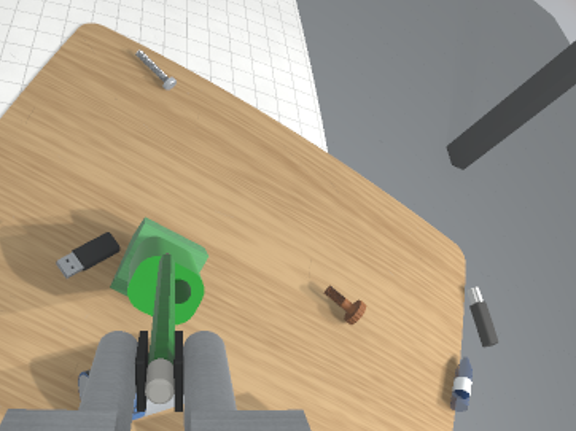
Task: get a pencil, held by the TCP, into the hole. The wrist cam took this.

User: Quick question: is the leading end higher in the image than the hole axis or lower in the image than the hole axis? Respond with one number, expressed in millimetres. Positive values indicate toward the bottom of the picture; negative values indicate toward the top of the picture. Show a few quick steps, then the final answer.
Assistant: Leading end at (167, 253), hole at (178, 291)
Gap along the axis ≈ 2.3 mm
Pushed straight in, it lands at (167, 252)
Its miss has a component of 39.5 px toward the top of the picture
Scale that way ≈ 1.96 px/mm
Offset = 39.5 / 1.96 = 20.2 mm
Final answer: -20.2

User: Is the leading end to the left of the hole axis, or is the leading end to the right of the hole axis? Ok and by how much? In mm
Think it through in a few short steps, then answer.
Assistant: Leading end at (167, 253), hole at (178, 291)
Gap along the axis ≈ 2.3 mm
Pushed straight in, it lands at (167, 252)
Its miss has a component of 10.8 px to the left
Scale that way ≈ 2.03 px/mm
Offset = 10.8 / 2.03 = 5.3 mm
Final answer: Left, 5.3 mm

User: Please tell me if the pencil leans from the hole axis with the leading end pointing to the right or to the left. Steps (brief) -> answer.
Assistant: Leading end at (167, 253)
50 mm back along its center line: (165, 284)
If it were straight, that would be at (172, 280)
The difference has a component of 6.7 px to the left
At about 2.5 px/mm, that's 6.7 / 2.5 = 2.7 mm
Its rear end leans asin(2.7 / 50) = 3° that way, so its leading end points to the right
Final answer: Right

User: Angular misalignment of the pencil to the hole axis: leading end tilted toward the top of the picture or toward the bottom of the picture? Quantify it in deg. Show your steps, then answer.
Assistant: Leading end at (167, 253)
50 mm back along its center line: (165, 284)
If it were straight, that would be at (172, 280)
The difference has a component of 4.9 px toward the bottom of the picture
At about 2.41 px/mm, that's 4.9 / 2.41 = 2.0 mm
Its rear end leans asin(2.0 / 50) = 2° that way, so its leading end points toward the top of the picture
Final answer: Up, 2 degrees

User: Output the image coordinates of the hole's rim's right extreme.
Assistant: (191, 291)

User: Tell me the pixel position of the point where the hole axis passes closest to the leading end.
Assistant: (178, 292)
